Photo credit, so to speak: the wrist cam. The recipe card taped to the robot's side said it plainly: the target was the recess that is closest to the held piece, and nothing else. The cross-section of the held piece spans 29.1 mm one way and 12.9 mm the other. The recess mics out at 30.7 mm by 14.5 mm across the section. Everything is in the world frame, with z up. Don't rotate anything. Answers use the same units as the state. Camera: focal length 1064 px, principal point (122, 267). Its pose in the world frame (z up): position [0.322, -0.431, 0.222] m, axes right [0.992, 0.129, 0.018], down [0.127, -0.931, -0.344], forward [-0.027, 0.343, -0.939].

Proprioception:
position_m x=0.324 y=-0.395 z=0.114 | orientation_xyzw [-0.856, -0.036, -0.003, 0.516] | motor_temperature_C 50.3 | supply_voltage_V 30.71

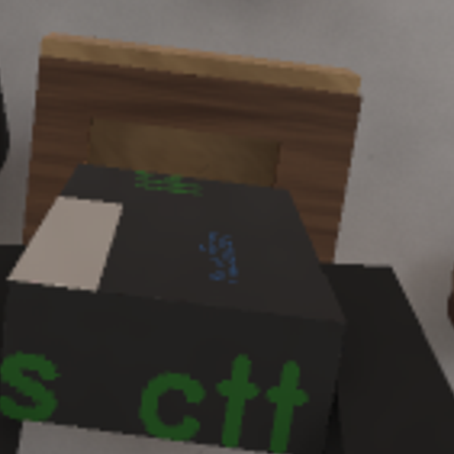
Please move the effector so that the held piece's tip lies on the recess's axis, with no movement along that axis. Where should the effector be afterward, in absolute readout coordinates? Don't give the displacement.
x=0.324 y=-0.393 z=0.115
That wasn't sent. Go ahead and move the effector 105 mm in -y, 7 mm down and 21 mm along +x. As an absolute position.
x=0.345 y=-0.500 z=0.107
